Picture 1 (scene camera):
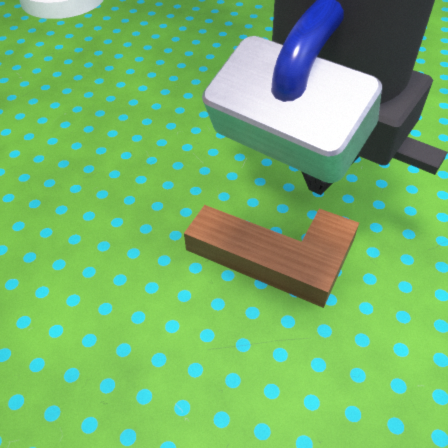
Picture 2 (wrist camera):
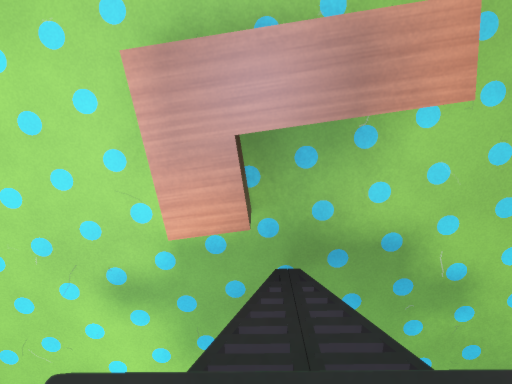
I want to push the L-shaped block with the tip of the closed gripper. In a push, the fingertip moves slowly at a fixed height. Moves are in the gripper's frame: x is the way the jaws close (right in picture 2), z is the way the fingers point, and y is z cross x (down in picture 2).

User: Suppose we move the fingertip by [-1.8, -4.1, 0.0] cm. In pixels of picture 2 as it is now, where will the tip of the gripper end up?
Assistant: [235, 164]

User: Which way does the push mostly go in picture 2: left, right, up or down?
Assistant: up

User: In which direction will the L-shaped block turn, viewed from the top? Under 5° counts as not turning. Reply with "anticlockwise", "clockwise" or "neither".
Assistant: clockwise
